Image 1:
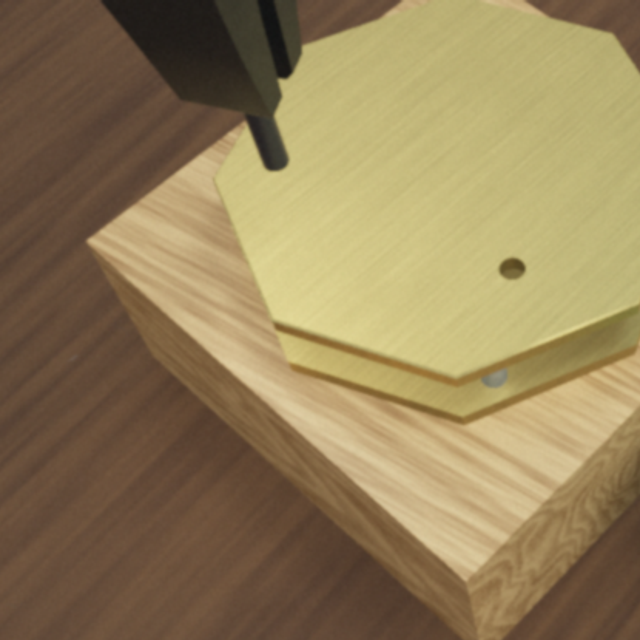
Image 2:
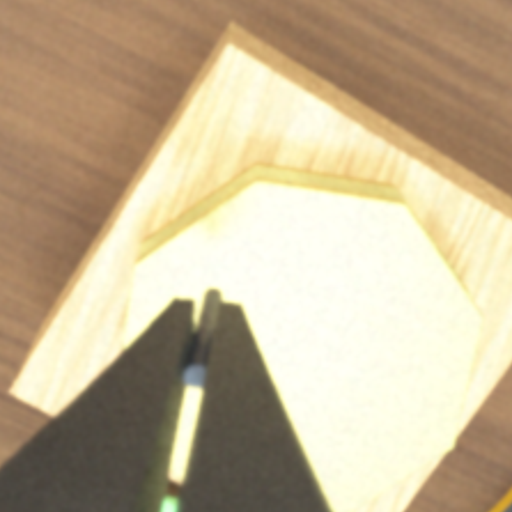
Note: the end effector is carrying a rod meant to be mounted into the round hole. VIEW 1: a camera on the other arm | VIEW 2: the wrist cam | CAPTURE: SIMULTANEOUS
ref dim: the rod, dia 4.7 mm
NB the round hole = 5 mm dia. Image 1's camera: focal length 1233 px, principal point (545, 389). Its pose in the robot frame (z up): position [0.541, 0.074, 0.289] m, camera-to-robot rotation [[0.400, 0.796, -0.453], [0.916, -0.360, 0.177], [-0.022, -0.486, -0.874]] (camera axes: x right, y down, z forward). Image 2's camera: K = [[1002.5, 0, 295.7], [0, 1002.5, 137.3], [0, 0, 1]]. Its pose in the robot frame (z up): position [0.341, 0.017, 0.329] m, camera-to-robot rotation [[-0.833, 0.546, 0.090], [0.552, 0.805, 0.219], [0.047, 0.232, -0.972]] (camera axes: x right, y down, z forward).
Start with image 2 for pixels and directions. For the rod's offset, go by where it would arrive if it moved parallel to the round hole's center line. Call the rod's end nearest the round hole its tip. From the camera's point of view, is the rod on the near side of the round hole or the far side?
The near side.
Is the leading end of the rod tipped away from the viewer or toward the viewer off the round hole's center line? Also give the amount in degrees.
0°
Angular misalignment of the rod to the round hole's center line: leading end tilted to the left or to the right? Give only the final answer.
right
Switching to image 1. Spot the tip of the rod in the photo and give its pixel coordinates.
(275, 160)
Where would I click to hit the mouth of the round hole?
(512, 268)
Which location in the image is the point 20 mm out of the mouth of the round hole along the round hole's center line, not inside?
(506, 200)
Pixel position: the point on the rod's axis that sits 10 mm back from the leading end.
(262, 123)
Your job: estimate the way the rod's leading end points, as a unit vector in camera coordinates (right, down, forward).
[0.03, 0.45, 0.89]
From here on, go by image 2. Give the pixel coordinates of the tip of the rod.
(213, 296)
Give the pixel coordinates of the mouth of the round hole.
(212, 418)
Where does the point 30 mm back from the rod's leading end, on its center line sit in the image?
(201, 357)
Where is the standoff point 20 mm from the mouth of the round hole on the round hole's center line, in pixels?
(209, 462)
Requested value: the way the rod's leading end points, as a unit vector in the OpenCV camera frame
[0.00, -0.23, 0.97]
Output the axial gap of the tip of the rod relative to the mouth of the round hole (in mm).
21 mm
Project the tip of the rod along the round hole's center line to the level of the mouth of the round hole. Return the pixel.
(216, 263)
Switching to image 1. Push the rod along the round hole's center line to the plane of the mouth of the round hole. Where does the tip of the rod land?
(299, 232)
